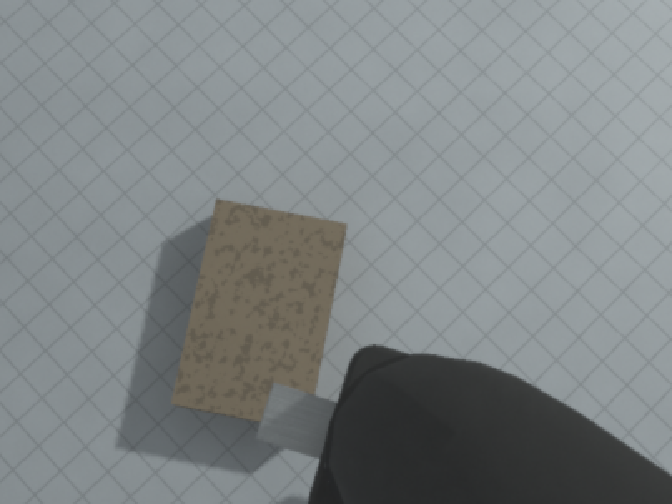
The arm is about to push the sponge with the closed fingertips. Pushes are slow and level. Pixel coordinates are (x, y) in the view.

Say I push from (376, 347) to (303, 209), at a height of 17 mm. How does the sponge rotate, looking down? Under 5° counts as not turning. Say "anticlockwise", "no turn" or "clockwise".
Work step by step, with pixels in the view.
In the view, it goes mostly up.
The center of mass is at (262, 315).
The push's line passes right of the center of mass.
Pushing up, right of the center of mass, turns it counterclockwise.
Answer: anticlockwise
